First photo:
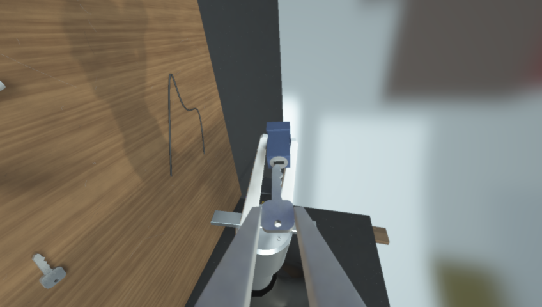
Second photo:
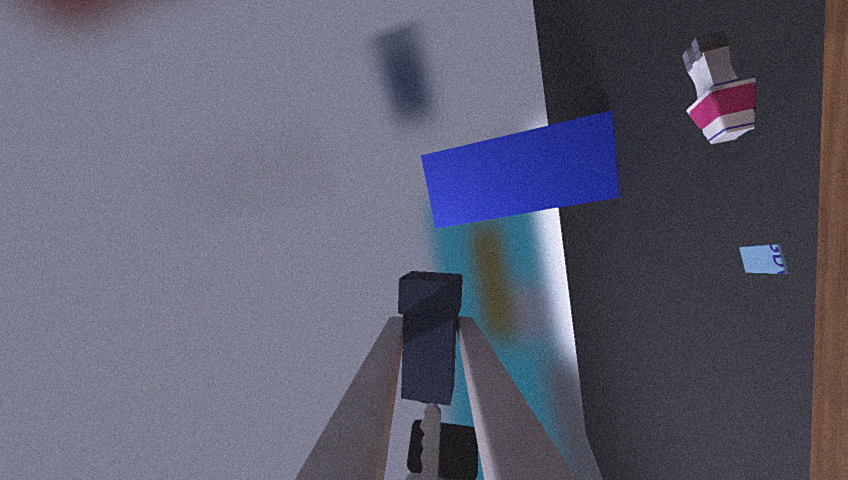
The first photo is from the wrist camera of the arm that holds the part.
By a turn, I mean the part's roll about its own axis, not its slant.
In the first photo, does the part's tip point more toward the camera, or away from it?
away
